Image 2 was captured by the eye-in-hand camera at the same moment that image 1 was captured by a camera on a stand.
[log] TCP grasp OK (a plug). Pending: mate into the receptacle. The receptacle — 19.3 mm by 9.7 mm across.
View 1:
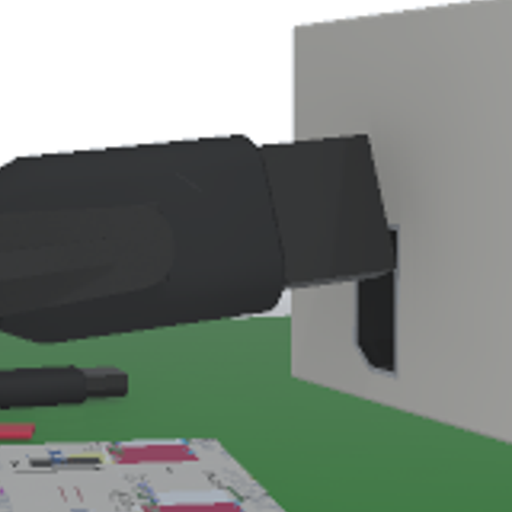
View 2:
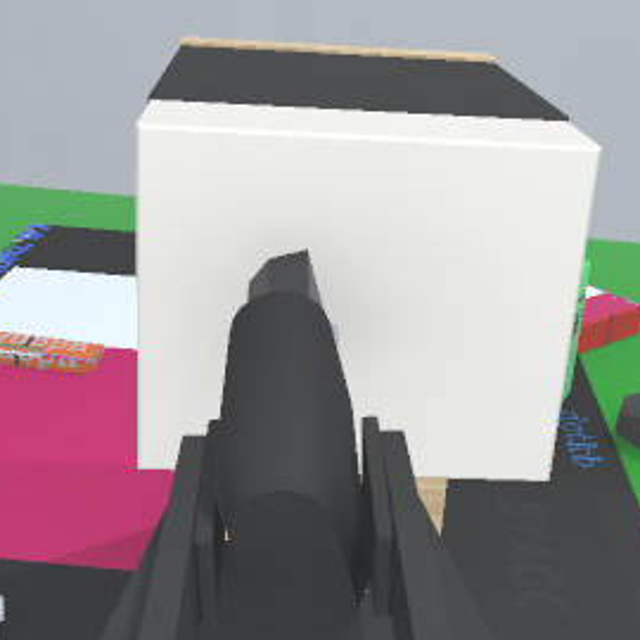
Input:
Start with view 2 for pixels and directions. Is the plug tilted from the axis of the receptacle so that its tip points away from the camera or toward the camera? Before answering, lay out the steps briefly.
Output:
Tip at [292, 314]
50 mm back along its center line: [293, 537]
If it were straight, that would be at [299, 507]
The difference has a component of 30.3 px away from the camera
At about 8.69 px/mm, that's 30.3 / 8.69 = 3.5 mm
Its rear end leans asin(3.5 / 50) = 4° that way, so its tip points toward the camera
=> toward
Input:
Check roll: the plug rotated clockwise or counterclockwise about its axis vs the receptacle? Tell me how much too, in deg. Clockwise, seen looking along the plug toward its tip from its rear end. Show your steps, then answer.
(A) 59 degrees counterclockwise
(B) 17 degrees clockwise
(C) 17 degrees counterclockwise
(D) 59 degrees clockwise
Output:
Across its tip, its midline runs from [261, 321] to [323, 307]
Matched to the receptacle, that would run from [259, 313] to [324, 316]
So it's rolled about 17° counterclockwise
=> C
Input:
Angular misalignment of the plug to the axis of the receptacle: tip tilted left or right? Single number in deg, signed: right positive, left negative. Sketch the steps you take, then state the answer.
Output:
Tip at [292, 314]
50 mm back along its center line: [293, 537]
If it were straight, that would be at [299, 507]
The difference has a component of 7.6 px left
At about 10.16 px/mm, that's 7.6 / 10.16 = 0.7 mm
Its rear end leans asin(0.7 / 50) = 1° that way, so its tip points right
=> 1
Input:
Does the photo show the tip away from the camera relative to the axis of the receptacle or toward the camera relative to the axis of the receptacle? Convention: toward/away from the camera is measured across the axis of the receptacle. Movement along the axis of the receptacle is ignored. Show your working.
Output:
View 2: tip at [292, 314], receptacle at [296, 388]
View 1: tip at [366, 209], receptacle at [375, 298]
Let g be the gap along the axis, d the offset away from view 2's camera, and s the offset to the right in view 2
s ≈ -0.2 mm
In view 2 it looks -10.6 mm out along the axis: 0.44 g + 0.9 d = -10.6
In view 1 it looks 0.5 mm out along the axis: 0.84 g + 0.03 d - 0.54 s = 0.5
Solving: g = 0.9 mm, d = -12.2 mm
=> toward
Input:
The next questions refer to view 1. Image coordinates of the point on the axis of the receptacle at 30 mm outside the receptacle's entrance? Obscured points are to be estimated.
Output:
[177, 311]
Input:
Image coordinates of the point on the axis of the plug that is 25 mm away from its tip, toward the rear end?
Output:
[201, 229]
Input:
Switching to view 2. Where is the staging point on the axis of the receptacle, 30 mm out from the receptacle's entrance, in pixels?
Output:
[301, 499]
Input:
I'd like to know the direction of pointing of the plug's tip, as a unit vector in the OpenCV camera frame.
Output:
[-0.03, -0.41, 0.91]
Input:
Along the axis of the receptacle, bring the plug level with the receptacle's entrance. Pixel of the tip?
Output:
[292, 312]
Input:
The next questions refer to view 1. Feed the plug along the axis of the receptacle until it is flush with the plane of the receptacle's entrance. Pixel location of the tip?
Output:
[371, 209]
